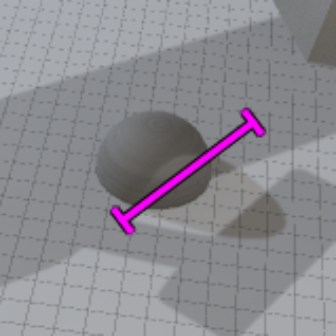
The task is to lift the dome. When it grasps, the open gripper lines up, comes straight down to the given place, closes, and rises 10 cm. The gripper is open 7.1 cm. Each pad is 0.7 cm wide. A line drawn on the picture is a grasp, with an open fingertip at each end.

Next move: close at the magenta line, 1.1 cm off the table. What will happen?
It slips out as the fingers close.
